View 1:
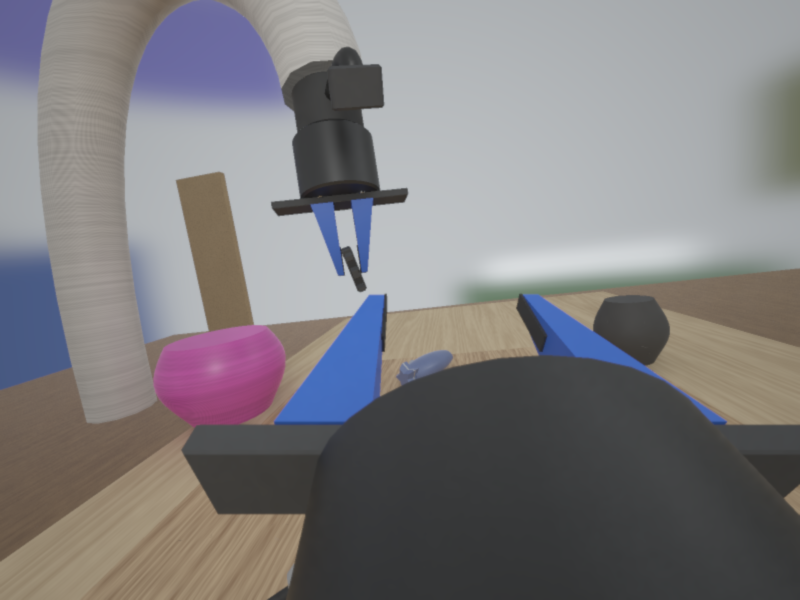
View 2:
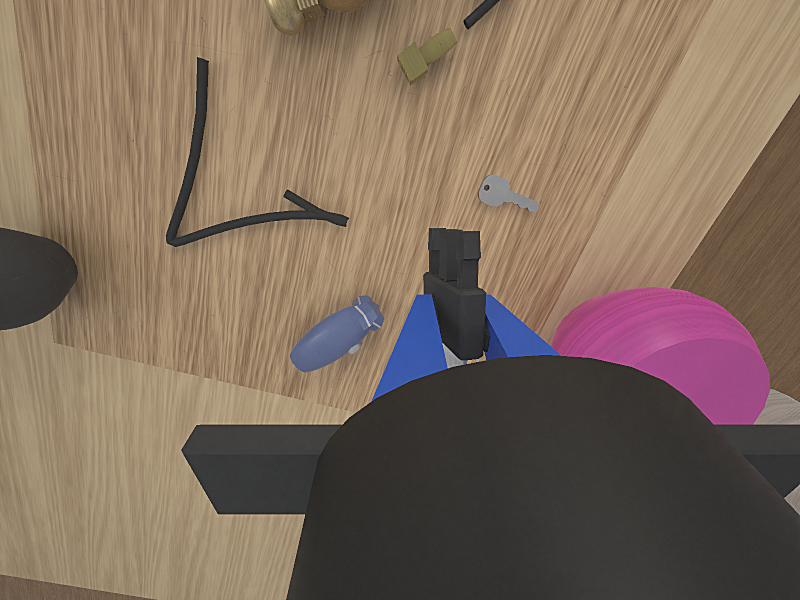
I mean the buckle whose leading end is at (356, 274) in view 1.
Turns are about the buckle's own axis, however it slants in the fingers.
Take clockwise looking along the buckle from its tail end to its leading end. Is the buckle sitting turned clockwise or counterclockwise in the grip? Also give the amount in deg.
14° clockwise
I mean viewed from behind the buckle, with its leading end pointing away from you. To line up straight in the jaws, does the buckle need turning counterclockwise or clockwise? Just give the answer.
counterclockwise
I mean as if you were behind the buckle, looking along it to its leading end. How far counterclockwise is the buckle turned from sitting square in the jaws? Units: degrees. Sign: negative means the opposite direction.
-14
